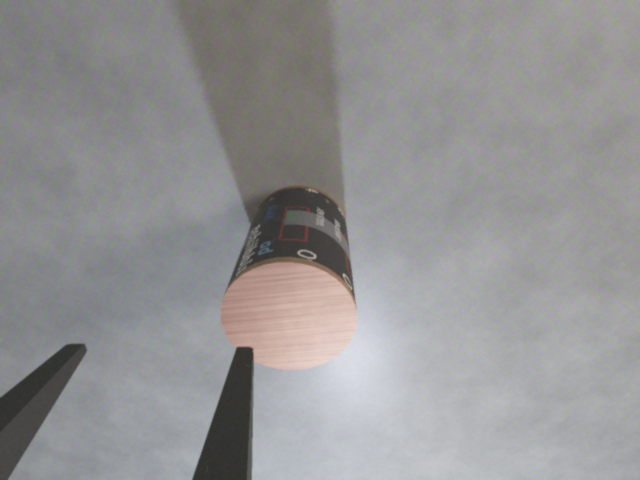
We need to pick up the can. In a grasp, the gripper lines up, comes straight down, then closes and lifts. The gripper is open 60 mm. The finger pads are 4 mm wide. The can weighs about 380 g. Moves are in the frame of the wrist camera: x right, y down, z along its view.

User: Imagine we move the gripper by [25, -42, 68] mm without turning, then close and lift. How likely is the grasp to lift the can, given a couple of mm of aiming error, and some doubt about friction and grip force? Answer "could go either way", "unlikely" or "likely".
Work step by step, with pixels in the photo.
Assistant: Open fingertips: [201, 241] and [306, 243]
Their height above the table: 80 mm
Way in: a finger hits the can at [304, 268].
Answer: unlikely

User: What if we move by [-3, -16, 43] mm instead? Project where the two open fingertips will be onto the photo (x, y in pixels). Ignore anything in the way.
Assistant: [132, 291] and [250, 293]

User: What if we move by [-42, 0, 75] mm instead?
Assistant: [91, 311] and [192, 313]

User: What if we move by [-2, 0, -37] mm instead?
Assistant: [4, 380] and [203, 384]

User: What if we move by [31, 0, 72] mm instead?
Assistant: [213, 312] and [316, 314]

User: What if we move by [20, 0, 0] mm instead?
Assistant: [135, 346] and [287, 349]

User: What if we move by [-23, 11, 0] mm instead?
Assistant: [28, 374] and [179, 377]

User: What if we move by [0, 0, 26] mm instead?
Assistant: [120, 331] and [249, 333]
